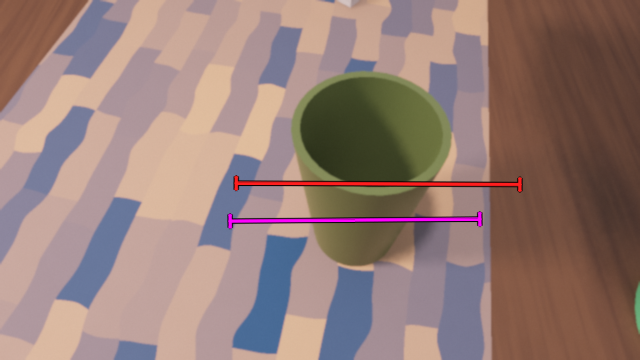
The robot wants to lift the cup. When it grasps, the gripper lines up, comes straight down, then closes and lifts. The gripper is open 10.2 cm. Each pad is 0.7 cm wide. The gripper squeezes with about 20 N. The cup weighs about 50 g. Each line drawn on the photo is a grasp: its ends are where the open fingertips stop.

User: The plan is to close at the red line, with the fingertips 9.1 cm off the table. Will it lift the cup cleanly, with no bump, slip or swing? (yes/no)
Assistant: no
